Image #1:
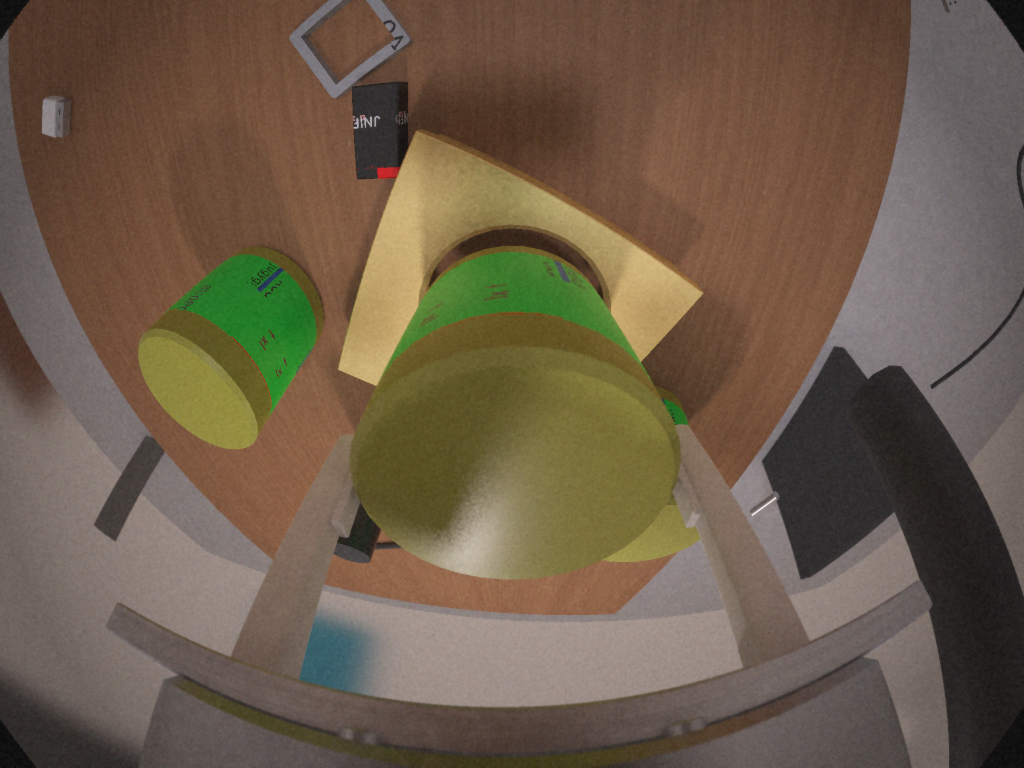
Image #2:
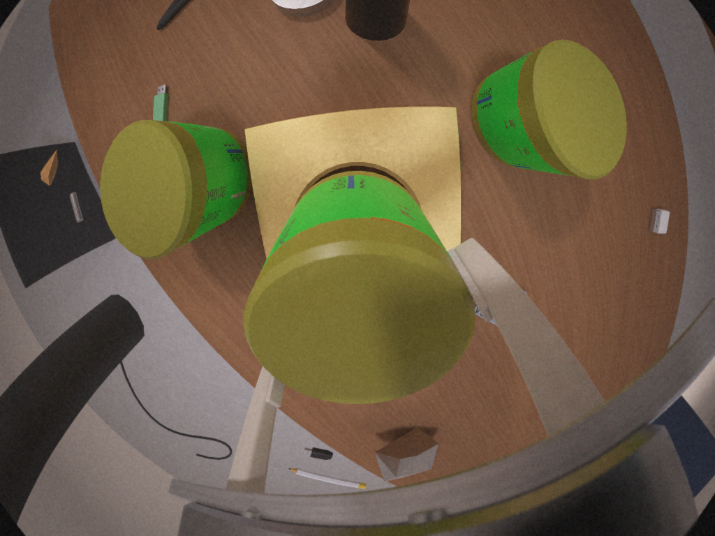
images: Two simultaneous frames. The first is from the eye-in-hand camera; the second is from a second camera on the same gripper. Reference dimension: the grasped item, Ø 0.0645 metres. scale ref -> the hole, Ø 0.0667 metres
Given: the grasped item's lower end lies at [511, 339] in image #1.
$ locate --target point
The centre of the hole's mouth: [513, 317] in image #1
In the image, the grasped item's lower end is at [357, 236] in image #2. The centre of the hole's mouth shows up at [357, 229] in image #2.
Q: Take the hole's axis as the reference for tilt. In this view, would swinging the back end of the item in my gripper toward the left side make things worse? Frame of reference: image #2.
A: No

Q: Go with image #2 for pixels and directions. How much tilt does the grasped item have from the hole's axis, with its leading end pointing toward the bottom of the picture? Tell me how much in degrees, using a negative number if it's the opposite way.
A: -10

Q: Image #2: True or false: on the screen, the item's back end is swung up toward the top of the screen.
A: False

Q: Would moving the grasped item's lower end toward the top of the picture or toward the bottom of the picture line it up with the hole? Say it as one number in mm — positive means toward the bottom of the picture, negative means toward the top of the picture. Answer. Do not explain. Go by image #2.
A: 0
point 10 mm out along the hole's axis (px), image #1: [512, 333]
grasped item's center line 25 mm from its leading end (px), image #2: [357, 264]
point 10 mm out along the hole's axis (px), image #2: [357, 234]
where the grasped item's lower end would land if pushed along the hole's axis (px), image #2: [357, 229]
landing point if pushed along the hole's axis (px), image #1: [513, 318]
